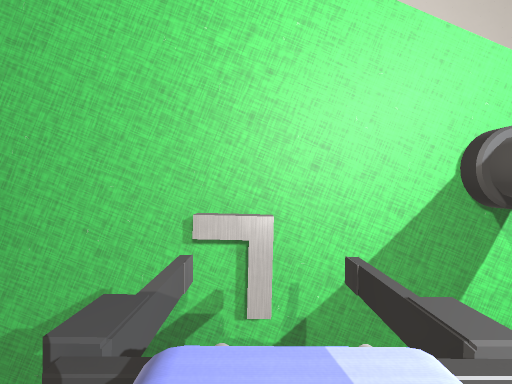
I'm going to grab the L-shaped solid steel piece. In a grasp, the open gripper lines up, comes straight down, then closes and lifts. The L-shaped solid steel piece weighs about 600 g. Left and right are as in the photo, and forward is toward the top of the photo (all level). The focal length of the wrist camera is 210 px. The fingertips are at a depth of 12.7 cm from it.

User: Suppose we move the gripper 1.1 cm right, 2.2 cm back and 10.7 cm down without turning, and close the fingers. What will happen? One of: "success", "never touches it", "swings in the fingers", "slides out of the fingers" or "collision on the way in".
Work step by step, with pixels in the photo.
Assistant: Open fingertips: (230, 251) and (313, 252)
Their height above the table: 0.5 cm
Way in: clear.
The fingers overlap it by 1.3 cm from their tips.
Width at the pads: 2.5 cm
Once gripped, the pads press on it head-on.
Weight: about 600 g
Center of mass: (246, 251), 1.4 cm horizontally from the middle of where it's gripped
The pads can hold that.
Answer: success
